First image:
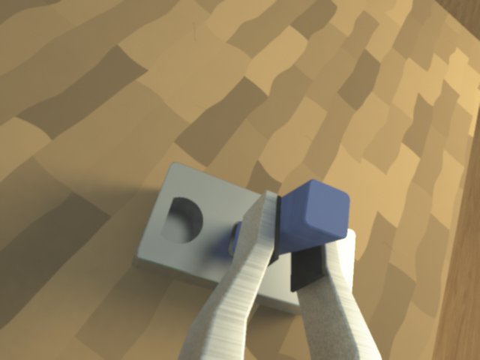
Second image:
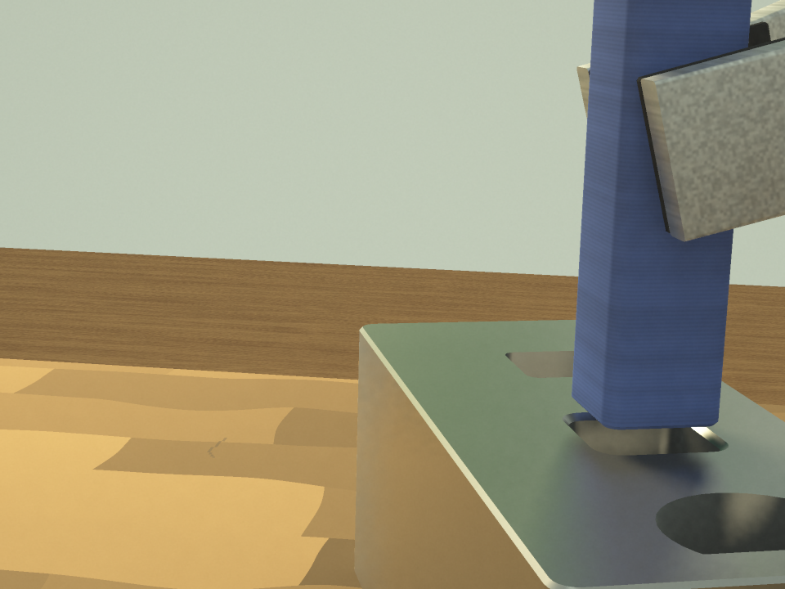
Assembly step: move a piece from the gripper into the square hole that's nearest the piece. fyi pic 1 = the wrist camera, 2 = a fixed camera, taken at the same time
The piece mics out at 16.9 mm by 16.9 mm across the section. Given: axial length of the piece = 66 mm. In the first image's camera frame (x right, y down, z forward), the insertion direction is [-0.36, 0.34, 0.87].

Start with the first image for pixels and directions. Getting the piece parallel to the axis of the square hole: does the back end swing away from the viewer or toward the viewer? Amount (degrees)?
0.1° away
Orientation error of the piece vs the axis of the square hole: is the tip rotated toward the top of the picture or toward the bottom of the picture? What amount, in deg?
0.0°
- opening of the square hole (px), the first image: (247, 242)
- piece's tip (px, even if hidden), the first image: (249, 241)
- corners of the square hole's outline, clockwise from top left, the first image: (235, 221), (265, 231), (259, 264), (227, 254)
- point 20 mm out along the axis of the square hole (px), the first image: (263, 235)
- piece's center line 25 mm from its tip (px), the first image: (271, 232)
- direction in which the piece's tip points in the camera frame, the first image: [-0.36, 0.34, 0.87]
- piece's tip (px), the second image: (642, 411)
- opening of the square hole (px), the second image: (643, 431)
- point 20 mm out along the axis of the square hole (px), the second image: (652, 292)
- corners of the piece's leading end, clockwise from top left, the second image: (571, 396), (674, 393), (718, 426), (608, 430)
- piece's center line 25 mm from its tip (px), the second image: (654, 236)
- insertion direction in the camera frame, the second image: [-0.03, 0.98, 0.21]
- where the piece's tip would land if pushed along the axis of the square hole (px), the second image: (641, 431)
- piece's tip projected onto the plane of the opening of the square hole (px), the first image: (247, 242)
